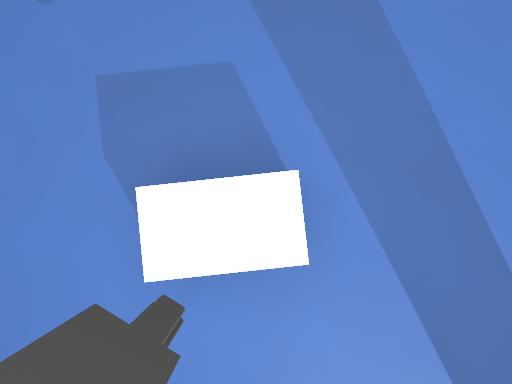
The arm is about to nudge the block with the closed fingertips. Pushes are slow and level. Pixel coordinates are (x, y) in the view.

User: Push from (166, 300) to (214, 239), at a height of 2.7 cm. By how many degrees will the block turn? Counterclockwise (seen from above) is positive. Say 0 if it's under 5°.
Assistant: -17
